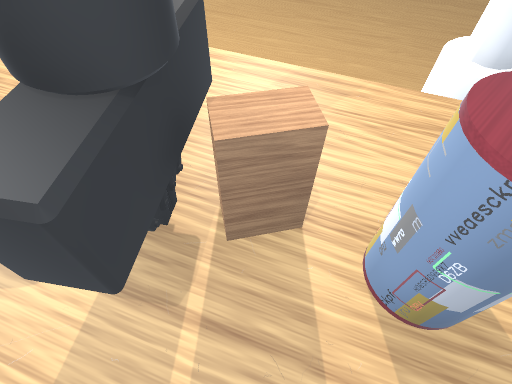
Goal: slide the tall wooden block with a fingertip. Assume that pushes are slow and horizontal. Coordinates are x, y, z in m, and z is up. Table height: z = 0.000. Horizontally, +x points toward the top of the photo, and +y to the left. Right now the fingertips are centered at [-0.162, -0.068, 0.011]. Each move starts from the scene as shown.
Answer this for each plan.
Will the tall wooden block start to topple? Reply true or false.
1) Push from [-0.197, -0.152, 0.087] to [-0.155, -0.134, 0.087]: true
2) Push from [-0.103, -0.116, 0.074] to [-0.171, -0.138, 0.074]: true
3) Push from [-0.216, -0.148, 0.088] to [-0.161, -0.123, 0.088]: true
